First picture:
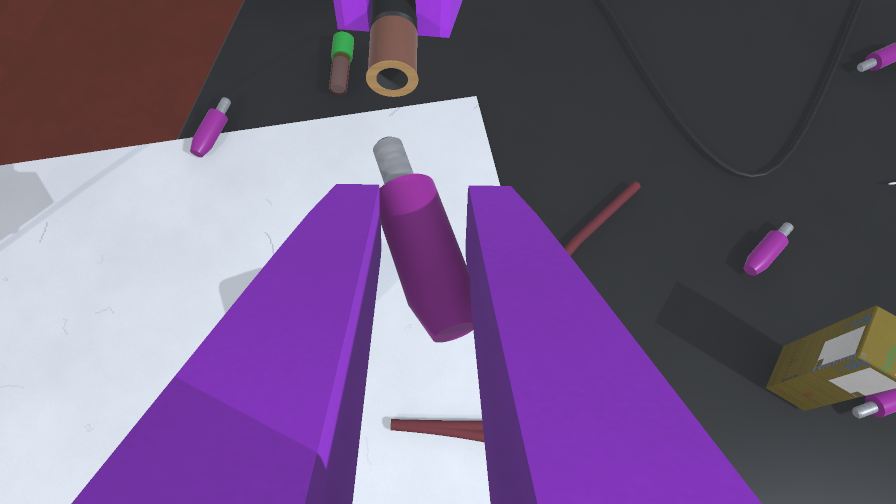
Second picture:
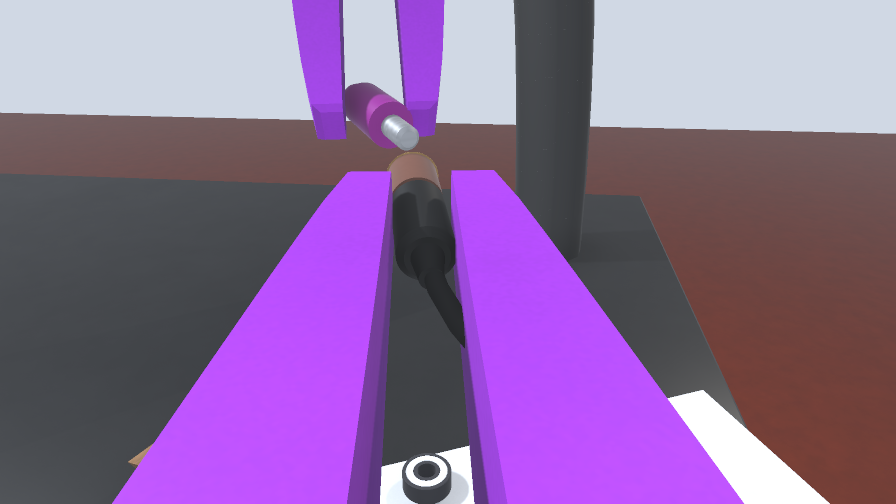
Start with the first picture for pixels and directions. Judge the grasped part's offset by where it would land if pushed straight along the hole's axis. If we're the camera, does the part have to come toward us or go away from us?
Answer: away from us

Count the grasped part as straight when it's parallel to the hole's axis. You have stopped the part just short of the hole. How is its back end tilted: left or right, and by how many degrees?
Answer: Right, 18°

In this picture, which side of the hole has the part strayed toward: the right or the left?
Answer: It has strayed toward the left.

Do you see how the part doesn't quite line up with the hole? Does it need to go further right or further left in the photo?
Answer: It needs to go further right.

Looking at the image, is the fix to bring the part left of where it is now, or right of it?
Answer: The fix is to bring it right.
